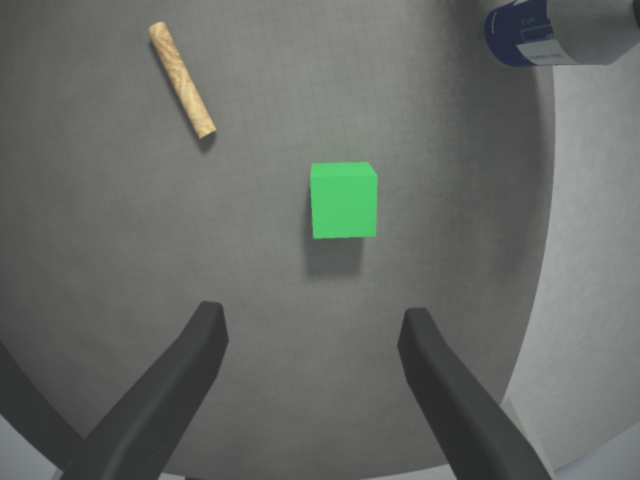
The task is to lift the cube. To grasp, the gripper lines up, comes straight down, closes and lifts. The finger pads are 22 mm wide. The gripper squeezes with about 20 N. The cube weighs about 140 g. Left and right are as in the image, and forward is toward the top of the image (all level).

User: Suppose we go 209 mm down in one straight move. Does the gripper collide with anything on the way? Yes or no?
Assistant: Yes
